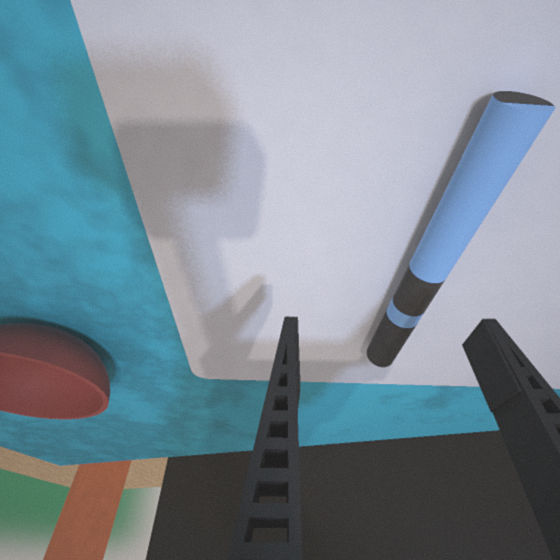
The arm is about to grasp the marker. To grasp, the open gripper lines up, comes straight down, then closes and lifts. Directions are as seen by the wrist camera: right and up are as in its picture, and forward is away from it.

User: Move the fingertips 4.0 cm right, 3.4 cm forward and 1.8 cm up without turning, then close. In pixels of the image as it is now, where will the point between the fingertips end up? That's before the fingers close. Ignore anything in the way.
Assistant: (448, 278)

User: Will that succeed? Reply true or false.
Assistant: true
